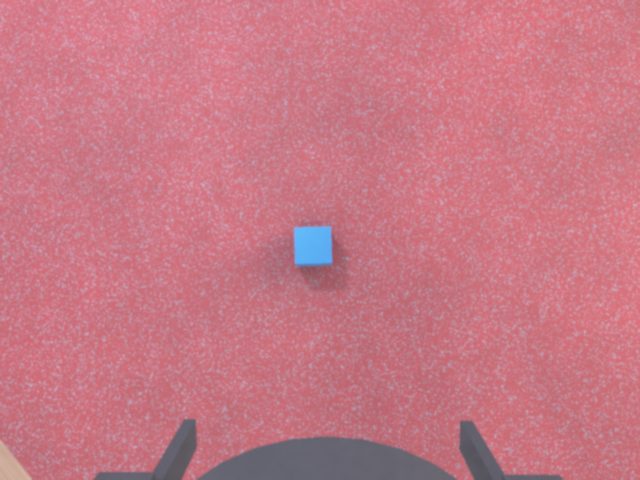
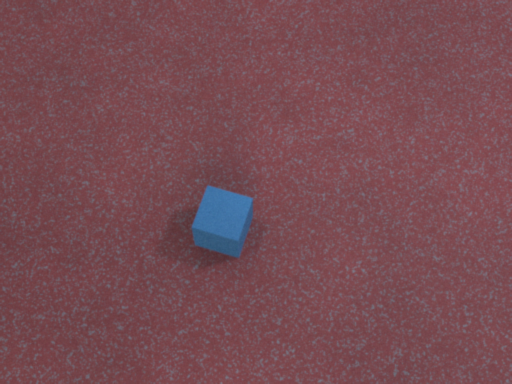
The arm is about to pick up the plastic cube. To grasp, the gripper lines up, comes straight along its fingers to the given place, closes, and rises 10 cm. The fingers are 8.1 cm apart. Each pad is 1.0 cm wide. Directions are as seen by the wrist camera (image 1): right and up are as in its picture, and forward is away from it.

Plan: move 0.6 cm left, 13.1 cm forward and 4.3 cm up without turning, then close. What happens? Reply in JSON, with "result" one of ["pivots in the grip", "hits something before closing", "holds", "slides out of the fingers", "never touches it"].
{"result": "never touches it"}

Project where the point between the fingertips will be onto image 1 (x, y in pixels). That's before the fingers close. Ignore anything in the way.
[314, 266]

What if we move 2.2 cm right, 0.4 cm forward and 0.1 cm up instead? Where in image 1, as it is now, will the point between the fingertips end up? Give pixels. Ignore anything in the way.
[397, 424]

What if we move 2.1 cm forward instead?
[326, 406]

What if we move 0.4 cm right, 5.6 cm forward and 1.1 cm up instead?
[334, 349]

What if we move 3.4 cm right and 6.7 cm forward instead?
[398, 368]

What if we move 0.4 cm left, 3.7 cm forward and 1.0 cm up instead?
[316, 365]
